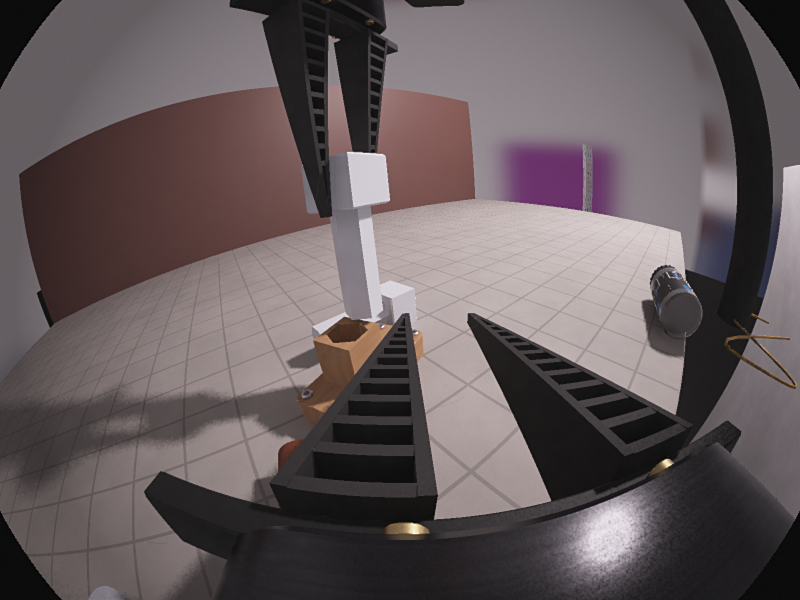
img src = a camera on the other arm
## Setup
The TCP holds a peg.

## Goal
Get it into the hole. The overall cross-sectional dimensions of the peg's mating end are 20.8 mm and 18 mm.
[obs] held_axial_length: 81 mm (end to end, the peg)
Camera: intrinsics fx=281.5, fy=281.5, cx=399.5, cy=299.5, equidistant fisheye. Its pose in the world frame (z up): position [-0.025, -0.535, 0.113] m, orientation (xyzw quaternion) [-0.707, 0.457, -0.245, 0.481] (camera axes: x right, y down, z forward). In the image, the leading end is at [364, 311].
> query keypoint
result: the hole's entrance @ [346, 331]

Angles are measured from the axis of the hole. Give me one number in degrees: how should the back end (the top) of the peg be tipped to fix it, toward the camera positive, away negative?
+2°
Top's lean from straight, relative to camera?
2° away from the camera.
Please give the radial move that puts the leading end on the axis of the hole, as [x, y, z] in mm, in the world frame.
[-17.4, -0.3, 0.0]
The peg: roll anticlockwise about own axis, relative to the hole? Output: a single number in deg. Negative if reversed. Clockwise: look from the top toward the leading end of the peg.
-2
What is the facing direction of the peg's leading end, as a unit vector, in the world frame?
[-0.03, -0.02, -1.00]
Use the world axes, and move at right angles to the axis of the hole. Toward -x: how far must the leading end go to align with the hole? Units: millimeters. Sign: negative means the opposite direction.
17.4
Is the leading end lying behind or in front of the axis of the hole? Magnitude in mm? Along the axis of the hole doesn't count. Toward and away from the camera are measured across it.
Behind, 13.3 mm
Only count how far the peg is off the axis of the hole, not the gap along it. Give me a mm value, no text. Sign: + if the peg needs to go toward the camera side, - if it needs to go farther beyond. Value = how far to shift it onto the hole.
13.3
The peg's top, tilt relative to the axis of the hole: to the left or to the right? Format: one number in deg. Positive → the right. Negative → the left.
1
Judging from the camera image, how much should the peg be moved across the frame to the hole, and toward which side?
11.2 mm toward the left
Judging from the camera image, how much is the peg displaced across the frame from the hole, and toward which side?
11.2 mm toward the right
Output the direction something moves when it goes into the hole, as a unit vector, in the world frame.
[0.00, 0.00, -1.00]
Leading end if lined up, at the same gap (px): [345, 327]
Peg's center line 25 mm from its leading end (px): [357, 267]
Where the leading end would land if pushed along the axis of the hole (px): [364, 316]
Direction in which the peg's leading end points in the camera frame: [0.09, 0.92, 0.38]
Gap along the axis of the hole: 2.7 mm
